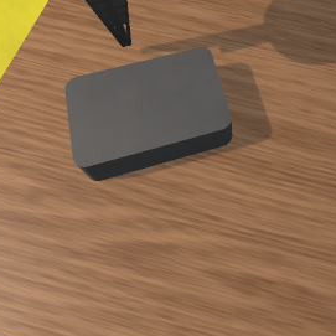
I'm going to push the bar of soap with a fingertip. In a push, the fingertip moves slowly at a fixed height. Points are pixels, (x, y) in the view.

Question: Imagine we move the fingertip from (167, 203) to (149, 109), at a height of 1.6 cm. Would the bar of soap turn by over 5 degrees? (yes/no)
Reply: no

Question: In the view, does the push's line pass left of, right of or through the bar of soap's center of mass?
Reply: Through it
